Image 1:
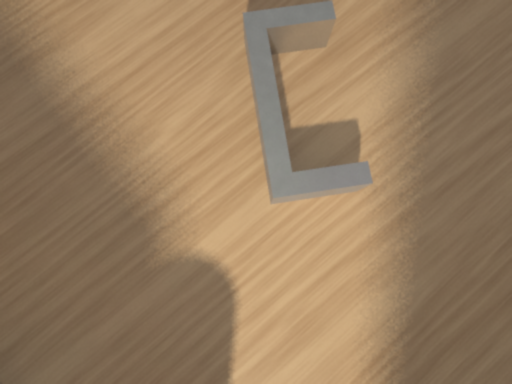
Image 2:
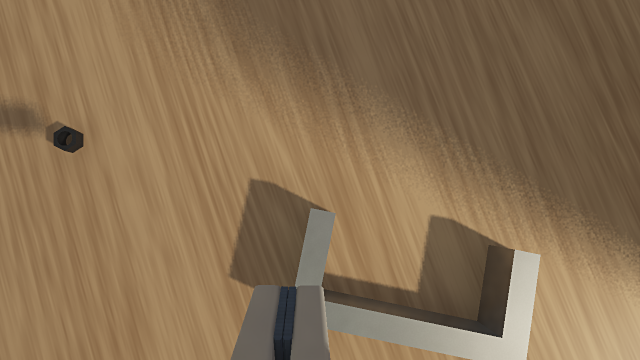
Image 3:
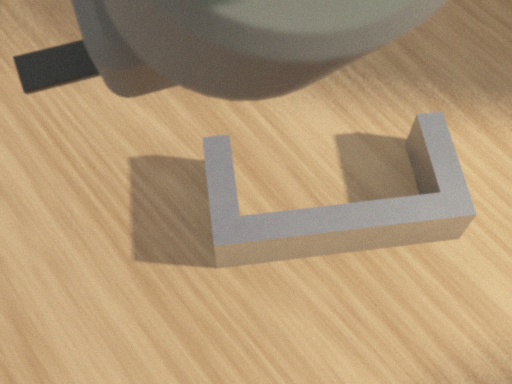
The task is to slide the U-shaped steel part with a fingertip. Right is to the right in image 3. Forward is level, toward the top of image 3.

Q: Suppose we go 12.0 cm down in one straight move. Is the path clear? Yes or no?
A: No
